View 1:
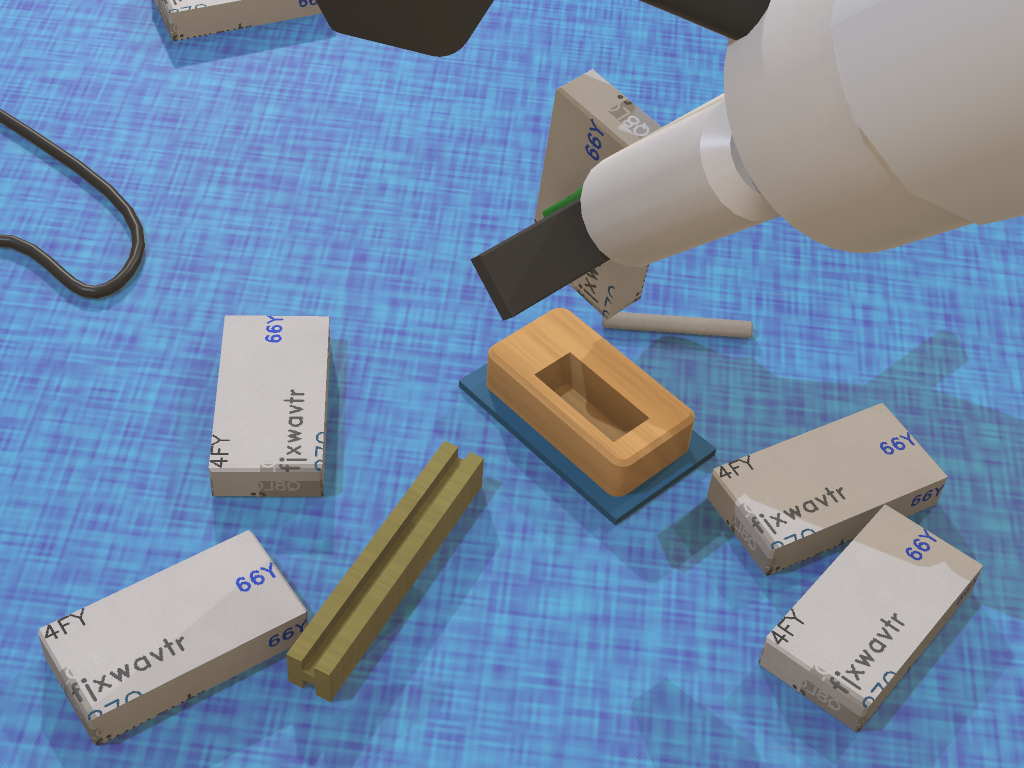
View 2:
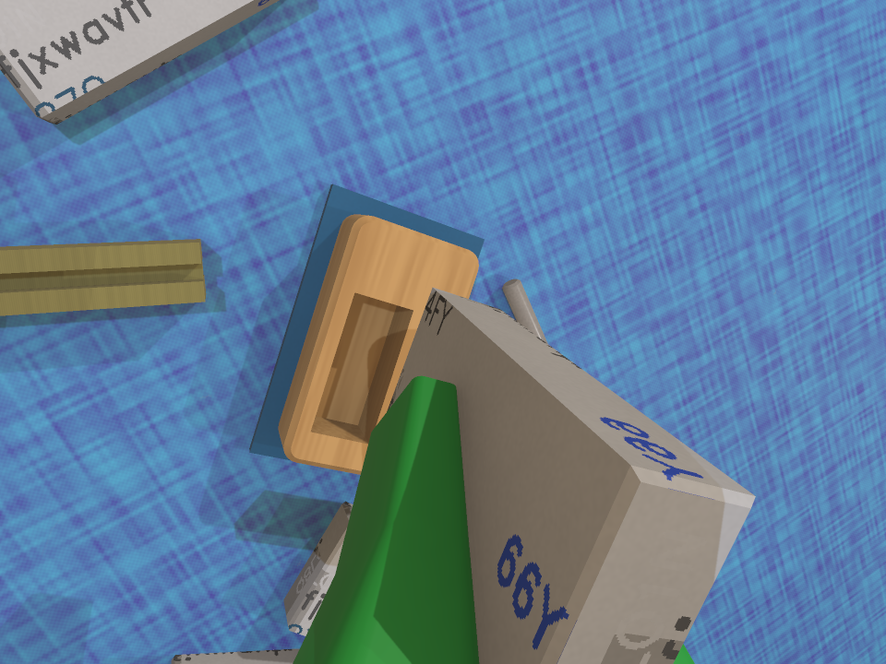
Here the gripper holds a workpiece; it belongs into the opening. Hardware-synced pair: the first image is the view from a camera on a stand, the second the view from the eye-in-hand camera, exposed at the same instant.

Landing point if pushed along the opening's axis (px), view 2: (375, 335)

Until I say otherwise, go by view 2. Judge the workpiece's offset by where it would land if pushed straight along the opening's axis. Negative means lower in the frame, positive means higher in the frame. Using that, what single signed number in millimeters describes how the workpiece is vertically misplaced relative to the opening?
+9.0 mm

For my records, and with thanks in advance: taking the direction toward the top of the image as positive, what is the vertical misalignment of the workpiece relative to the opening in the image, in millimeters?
+9.0 mm
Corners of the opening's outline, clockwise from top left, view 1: (534, 374), (570, 352), (649, 418), (613, 442)
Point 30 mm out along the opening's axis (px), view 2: (392, 406)
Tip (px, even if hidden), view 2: (432, 383)

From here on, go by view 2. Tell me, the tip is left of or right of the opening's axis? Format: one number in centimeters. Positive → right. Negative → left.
+0.36
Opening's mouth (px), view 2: (362, 370)

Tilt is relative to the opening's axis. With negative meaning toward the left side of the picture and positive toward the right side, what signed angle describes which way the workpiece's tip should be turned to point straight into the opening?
-4°

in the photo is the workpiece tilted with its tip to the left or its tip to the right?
right
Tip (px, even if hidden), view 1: (584, 274)
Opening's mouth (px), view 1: (591, 396)
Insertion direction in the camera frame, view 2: [-0.33, -0.19, 0.92]
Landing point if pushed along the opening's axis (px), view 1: (571, 378)
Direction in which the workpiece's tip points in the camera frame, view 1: [-0.10, 0.59, 0.80]
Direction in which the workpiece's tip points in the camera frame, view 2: [-0.26, -0.28, 0.92]
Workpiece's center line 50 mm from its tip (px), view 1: (608, 159)
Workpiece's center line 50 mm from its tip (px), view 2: (540, 541)

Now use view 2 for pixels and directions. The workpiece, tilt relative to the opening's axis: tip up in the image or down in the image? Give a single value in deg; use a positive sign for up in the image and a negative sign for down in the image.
+5

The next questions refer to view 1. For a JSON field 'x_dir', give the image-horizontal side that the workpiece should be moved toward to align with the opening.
right

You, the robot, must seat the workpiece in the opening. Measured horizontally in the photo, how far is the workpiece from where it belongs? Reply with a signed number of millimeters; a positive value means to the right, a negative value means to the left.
-7.0 mm
